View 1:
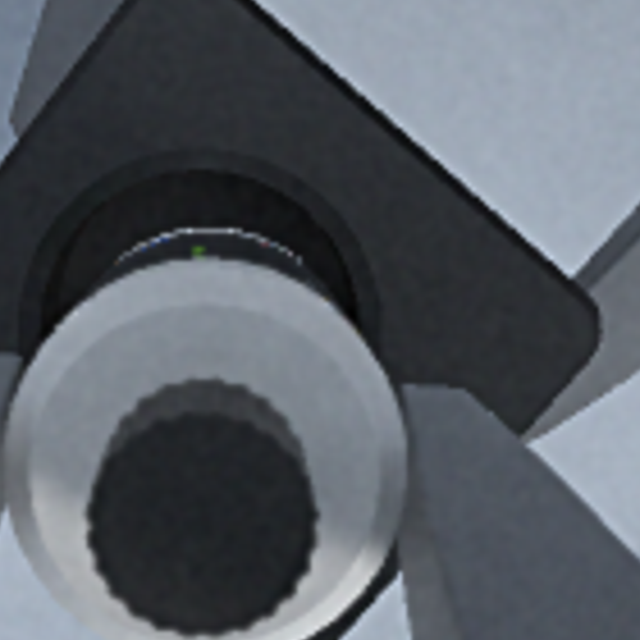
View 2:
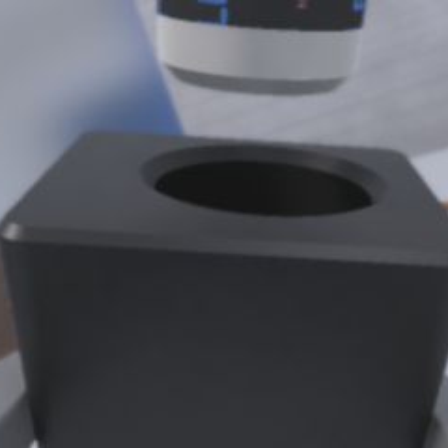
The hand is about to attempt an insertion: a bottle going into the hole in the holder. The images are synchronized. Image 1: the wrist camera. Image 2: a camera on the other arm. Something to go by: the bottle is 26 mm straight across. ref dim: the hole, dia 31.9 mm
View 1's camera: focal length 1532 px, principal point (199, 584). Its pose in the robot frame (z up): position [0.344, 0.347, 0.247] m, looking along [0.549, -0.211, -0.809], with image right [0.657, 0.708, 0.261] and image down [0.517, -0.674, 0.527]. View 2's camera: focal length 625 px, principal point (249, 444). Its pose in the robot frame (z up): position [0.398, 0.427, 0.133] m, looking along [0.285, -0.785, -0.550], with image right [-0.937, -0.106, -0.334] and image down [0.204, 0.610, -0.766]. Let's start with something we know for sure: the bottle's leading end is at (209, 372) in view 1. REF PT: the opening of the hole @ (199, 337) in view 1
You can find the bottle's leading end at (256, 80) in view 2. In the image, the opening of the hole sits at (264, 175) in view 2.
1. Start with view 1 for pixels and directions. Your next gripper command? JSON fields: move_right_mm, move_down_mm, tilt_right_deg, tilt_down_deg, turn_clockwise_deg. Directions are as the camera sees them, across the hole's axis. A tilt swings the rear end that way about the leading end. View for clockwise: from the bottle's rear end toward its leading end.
{"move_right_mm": -1.1, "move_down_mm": -1.6, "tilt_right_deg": 0, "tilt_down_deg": 0, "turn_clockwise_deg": 0}
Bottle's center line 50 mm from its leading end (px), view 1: (203, 498)
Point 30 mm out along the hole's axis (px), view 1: (193, 386)
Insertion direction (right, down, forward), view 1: [0.02, -0.28, 0.96]
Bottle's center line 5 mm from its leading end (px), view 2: (259, 35)
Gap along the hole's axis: 11.9 mm
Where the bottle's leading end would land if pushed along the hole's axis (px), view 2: (251, 173)
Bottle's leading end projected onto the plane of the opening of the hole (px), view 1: (210, 354)
